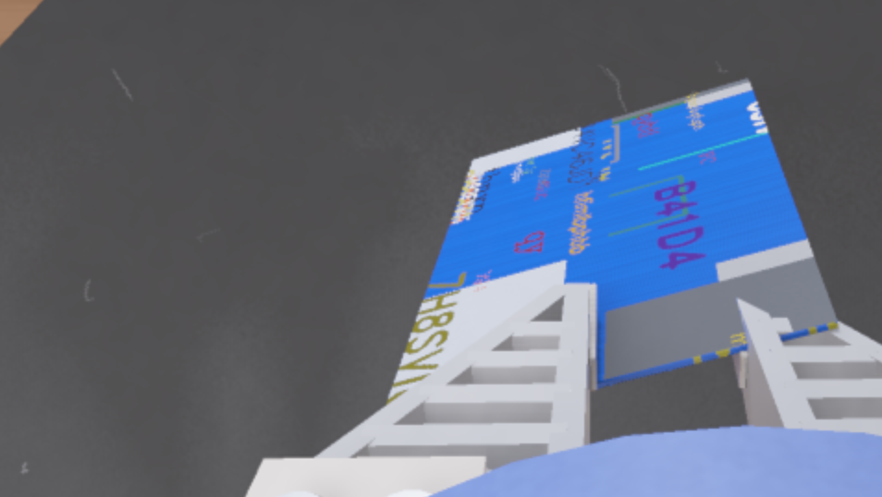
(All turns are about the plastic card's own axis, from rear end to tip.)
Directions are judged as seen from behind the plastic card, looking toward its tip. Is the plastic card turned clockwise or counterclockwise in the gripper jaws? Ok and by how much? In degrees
Counterclockwise, 17°
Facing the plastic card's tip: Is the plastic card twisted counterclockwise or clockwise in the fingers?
Clockwise
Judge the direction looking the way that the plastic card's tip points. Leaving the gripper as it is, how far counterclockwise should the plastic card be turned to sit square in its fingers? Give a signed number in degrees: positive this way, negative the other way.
-17
